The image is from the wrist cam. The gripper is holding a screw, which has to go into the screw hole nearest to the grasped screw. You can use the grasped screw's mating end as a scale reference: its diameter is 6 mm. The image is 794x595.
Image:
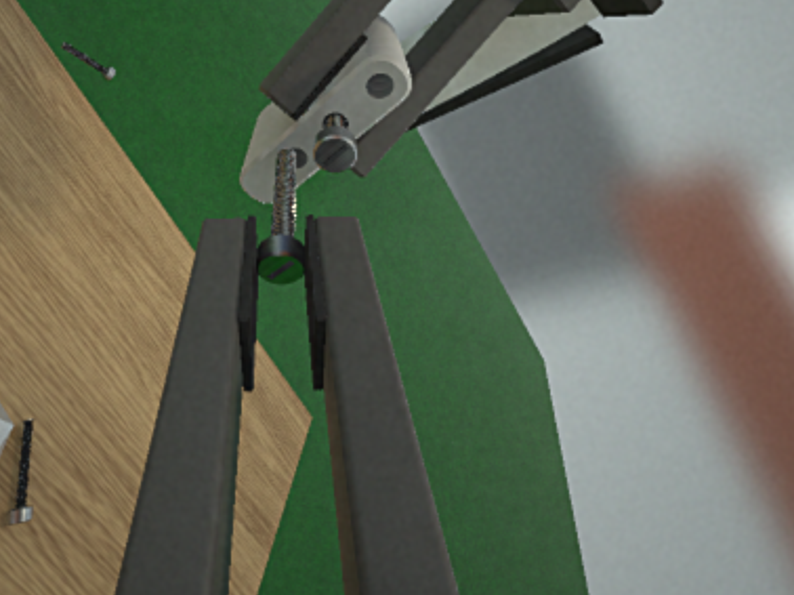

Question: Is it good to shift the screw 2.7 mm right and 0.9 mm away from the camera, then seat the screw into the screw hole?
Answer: Not yet. Tilt the screw's tail end 4 deg left and 4 deg toward the camera, pivoting on its tip. Then make that move, and push it straight in.
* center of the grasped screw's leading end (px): x=286, y=155
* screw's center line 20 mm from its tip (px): x=284, y=200
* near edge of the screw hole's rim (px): x=297, y=148
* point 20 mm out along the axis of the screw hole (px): x=289, y=198
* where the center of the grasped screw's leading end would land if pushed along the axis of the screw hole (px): x=286, y=154
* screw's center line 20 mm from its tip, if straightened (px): x=279, y=195
